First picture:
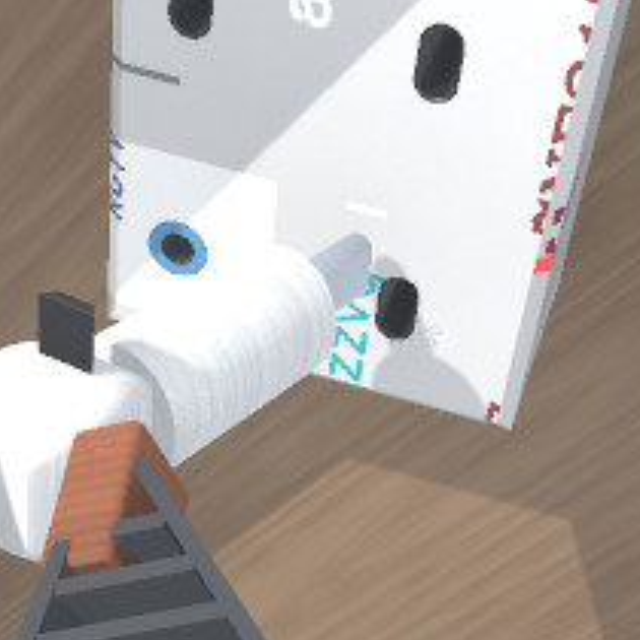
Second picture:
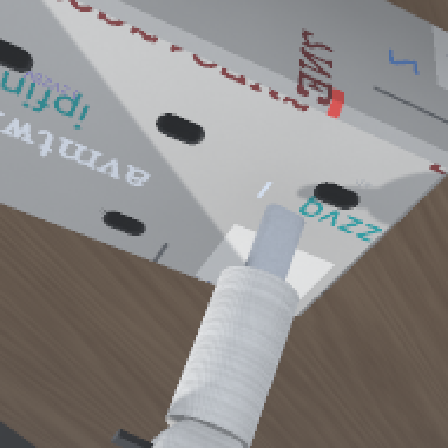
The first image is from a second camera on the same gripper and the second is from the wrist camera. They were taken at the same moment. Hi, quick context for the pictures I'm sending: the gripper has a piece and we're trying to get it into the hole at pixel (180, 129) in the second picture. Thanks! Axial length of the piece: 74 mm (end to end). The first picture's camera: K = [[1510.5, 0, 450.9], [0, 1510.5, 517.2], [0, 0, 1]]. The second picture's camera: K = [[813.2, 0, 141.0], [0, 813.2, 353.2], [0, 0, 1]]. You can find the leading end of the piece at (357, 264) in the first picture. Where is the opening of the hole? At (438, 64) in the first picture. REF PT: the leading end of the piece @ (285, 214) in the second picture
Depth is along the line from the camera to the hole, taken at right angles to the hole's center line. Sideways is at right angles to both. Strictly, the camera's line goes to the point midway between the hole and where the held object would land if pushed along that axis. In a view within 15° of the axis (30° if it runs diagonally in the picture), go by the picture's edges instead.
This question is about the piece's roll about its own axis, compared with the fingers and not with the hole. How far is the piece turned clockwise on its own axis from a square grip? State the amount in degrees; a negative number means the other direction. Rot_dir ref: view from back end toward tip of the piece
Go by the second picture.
27

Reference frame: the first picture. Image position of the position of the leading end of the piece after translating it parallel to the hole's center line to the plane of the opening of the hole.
(367, 244)

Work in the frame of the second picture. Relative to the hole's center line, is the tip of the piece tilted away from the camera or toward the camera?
Toward

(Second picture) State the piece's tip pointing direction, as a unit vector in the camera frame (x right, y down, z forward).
[0.35, -0.88, 0.33]

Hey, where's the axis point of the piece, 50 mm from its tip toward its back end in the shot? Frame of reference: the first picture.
(76, 438)

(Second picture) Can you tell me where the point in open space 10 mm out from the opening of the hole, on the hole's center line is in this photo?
(173, 169)

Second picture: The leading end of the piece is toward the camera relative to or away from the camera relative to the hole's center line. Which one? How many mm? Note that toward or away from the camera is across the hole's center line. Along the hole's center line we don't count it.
Away, 13.6 mm

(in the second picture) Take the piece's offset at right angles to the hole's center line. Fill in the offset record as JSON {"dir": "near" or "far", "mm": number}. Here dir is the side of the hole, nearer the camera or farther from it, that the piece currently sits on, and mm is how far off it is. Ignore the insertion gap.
{"dir": "far", "mm": 13.6}

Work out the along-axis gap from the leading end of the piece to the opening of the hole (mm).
4.5 mm

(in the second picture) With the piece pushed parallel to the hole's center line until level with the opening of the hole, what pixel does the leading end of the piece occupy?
(287, 196)

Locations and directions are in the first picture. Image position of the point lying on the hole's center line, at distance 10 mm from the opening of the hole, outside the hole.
(416, 104)

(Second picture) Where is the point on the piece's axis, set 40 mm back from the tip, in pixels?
(215, 409)
